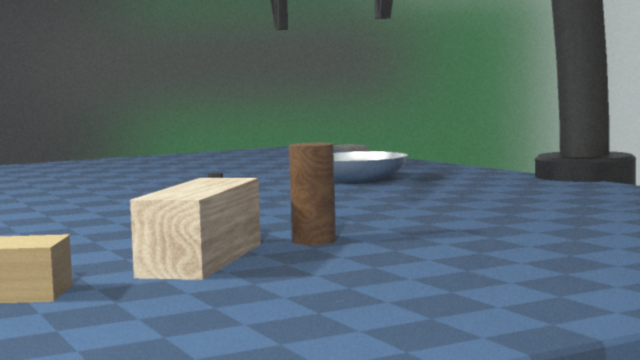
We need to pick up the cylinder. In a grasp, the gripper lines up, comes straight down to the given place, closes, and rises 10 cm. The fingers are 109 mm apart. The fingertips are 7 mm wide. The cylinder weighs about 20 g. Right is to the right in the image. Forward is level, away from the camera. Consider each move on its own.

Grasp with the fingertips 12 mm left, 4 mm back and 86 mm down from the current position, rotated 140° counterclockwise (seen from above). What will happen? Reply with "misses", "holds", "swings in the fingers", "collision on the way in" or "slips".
holds

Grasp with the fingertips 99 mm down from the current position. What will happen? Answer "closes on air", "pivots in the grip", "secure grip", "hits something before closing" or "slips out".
slips out

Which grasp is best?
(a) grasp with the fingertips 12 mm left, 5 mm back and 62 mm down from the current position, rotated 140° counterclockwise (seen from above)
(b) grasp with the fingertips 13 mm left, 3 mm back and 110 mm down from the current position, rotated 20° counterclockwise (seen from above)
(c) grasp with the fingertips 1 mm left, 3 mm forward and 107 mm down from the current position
(b)

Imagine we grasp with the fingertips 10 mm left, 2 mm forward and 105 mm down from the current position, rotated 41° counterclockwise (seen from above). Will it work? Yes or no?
Yes

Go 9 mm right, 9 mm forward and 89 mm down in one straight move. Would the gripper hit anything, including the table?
No
